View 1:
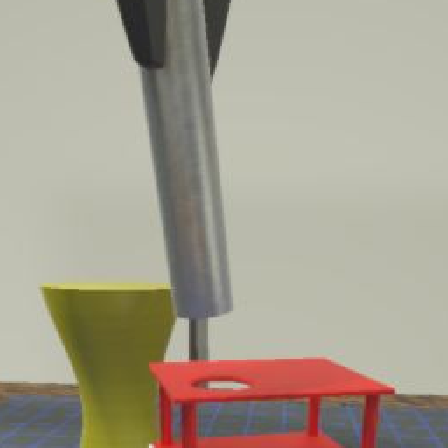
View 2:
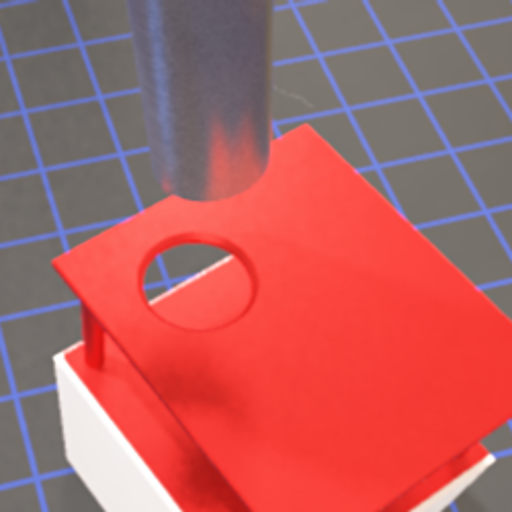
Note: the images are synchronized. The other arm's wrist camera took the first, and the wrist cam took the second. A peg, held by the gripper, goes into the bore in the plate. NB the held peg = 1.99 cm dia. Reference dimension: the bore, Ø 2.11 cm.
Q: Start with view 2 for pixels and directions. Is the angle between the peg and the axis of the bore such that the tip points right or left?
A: Right
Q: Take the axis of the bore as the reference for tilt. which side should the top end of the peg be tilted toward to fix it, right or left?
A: right
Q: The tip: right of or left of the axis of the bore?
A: Left
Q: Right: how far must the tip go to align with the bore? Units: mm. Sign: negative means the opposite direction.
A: 0.8
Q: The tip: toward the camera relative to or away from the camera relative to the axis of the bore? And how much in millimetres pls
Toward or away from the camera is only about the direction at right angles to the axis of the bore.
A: Away, 6.3 mm
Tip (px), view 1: (204, 311)
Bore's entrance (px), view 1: (221, 382)
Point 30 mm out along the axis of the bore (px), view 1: (221, 292)
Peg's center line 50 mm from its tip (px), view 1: (183, 142)
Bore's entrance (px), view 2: (197, 280)
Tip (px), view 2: (211, 158)
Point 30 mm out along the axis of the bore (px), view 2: (216, 157)
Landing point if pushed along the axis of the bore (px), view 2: (197, 253)
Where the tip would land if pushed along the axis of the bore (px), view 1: (204, 381)
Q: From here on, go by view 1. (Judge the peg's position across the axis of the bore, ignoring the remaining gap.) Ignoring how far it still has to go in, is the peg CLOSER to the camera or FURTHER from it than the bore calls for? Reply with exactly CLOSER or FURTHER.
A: FURTHER
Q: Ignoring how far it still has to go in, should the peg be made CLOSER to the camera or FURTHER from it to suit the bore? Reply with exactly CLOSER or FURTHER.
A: CLOSER
